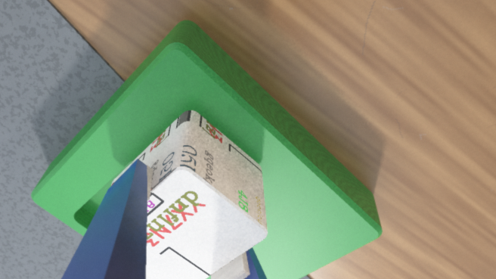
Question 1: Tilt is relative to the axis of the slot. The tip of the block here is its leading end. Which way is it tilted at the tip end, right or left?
left

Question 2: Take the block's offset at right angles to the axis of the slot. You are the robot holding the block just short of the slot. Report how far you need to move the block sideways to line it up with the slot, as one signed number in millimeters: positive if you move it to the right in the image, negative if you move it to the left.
-12 mm

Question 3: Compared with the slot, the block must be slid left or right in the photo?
Left

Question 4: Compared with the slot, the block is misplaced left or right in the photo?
Right

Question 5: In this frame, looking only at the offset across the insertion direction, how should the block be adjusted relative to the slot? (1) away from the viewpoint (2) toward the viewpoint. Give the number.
1

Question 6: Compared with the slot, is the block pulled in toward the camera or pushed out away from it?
Pulled in

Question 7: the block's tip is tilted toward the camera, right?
no
